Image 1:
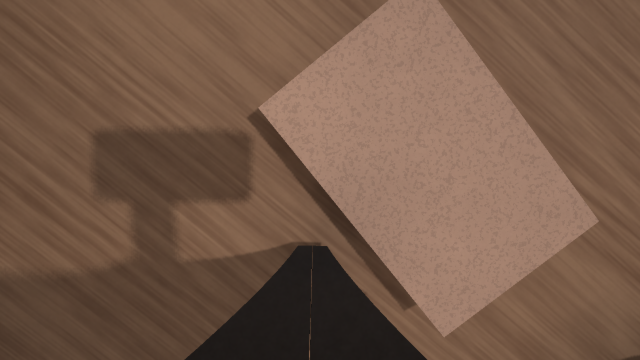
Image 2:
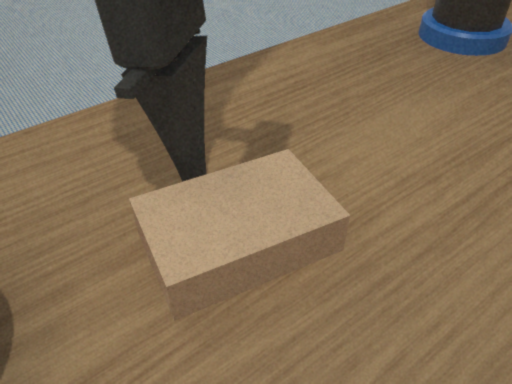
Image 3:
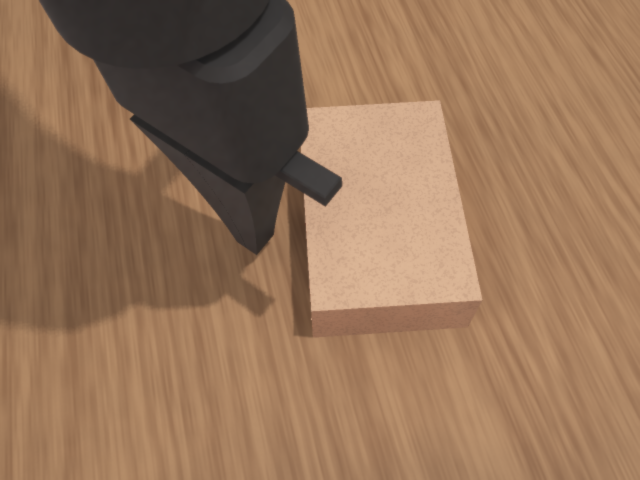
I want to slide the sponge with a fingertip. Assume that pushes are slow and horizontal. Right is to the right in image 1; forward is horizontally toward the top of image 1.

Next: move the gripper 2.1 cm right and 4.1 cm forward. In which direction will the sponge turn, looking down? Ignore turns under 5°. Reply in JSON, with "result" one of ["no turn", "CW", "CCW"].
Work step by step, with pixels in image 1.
The push goes from (312, 258) to (366, 156).
In image 1, it goes mostly up.
The center of mass is at (420, 163). Projected to the push's height, it's at (414, 161).
The push's line passes left of the center of mass.
Pushing up, left of the center of mass, turns it clockwise.
Answer: {"result": "CW"}
